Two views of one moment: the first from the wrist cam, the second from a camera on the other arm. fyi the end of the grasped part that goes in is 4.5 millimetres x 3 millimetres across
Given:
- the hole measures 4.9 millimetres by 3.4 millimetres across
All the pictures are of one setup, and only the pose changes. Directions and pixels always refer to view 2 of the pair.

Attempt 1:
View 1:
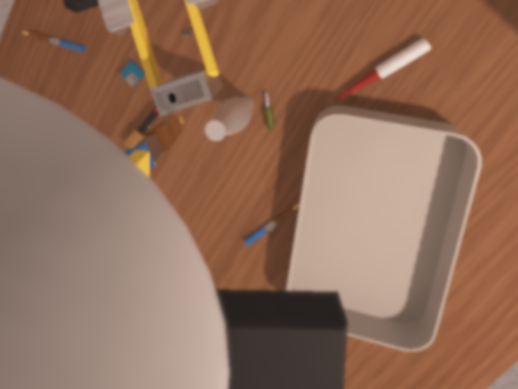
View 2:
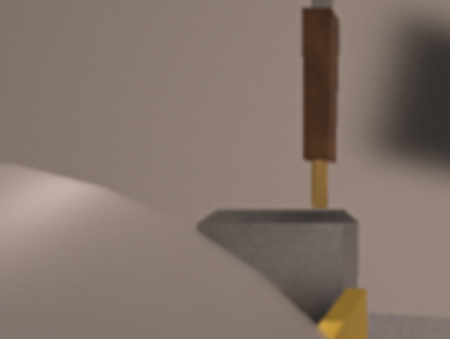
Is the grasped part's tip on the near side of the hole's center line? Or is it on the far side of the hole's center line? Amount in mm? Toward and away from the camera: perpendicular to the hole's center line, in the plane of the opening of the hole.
10 mm to the far side
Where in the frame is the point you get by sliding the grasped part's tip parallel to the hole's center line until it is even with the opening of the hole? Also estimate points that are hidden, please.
x=319, y=209

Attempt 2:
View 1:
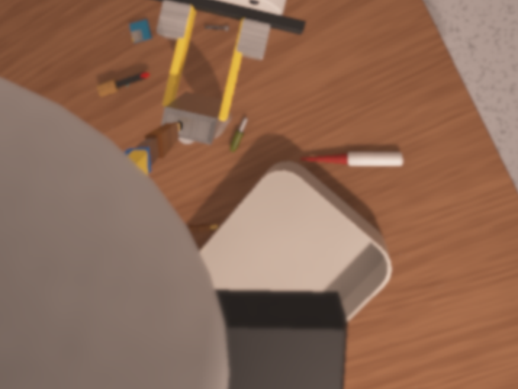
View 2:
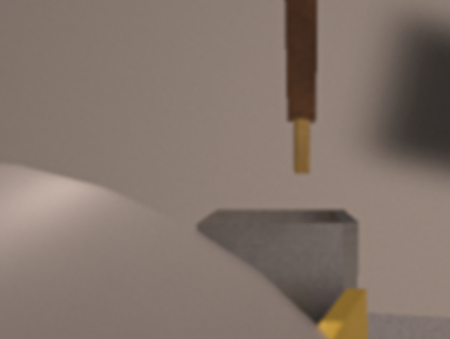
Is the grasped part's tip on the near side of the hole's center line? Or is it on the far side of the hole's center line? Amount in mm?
1 mm to the near side
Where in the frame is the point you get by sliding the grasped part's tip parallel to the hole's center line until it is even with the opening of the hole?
x=301, y=209

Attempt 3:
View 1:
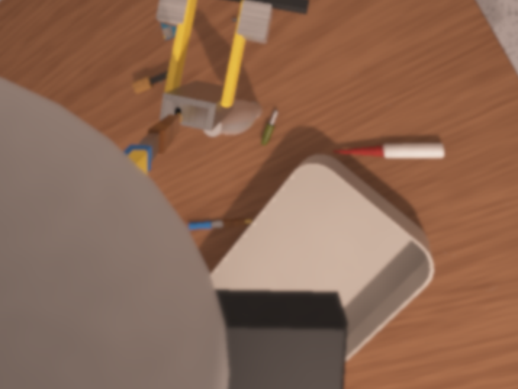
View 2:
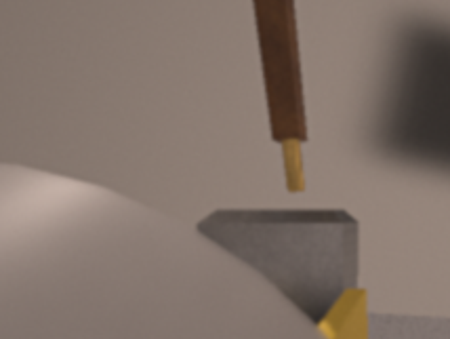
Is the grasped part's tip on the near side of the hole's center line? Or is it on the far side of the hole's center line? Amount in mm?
2 mm to the far side
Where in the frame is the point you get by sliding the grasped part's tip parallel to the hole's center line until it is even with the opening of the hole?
x=296, y=209

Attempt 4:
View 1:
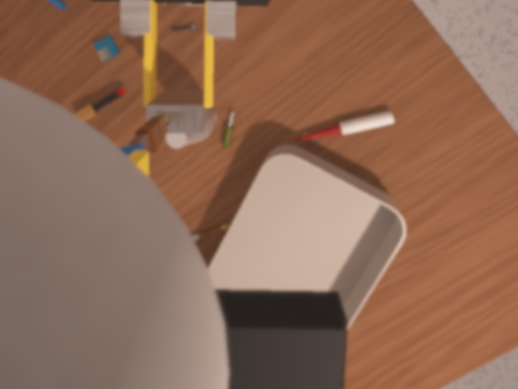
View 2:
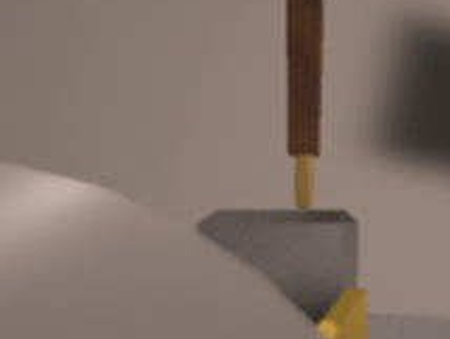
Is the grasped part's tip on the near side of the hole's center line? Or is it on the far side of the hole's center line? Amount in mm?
1 mm to the near side
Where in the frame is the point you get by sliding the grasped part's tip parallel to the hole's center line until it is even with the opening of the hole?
x=303, y=209
